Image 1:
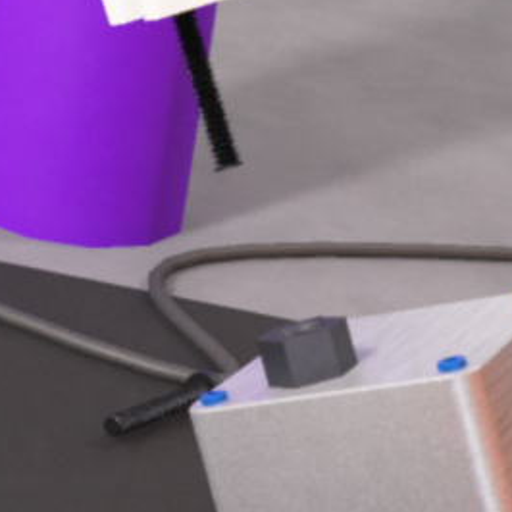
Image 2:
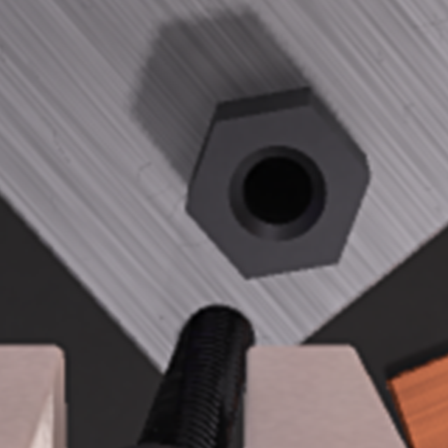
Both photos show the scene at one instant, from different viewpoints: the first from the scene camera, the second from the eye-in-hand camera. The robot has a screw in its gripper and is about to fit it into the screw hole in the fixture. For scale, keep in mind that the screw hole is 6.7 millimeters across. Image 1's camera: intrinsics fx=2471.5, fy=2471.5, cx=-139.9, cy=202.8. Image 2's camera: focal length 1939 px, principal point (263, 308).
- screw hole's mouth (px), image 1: (300, 328)
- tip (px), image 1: (229, 168)
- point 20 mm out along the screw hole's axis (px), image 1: (274, 230)
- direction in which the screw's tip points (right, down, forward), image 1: [0.29, 0.96, 0.03]
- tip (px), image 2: (219, 338)
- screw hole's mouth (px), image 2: (277, 193)
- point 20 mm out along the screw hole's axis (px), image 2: (279, 248)
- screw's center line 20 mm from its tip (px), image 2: (190, 425)
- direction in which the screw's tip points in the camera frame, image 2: [0.08, -0.28, 0.96]
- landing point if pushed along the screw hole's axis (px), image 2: (226, 231)
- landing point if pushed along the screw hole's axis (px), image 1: (273, 332)
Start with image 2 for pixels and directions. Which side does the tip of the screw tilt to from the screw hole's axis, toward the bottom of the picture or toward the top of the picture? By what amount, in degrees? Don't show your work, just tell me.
down, 0.3°
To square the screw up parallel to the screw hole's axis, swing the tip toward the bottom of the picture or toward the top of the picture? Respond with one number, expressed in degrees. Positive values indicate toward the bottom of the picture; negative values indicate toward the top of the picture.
-0.3
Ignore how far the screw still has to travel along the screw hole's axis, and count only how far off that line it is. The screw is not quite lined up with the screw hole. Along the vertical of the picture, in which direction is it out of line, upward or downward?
Downward
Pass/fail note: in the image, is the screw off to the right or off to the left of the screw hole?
Off to the left
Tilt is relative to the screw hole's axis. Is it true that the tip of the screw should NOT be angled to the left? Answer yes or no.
no
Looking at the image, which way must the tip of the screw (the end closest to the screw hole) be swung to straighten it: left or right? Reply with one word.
left
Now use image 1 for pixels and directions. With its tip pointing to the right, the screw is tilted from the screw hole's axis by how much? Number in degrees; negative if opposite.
1.5
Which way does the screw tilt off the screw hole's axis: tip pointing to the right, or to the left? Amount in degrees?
right, 1.5°
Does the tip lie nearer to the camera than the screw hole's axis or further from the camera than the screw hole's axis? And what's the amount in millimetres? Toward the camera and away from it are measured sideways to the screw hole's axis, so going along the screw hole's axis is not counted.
further, 3 mm
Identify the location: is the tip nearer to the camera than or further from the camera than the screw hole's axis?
further
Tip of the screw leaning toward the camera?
Yes
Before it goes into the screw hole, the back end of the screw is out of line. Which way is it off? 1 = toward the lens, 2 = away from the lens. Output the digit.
2
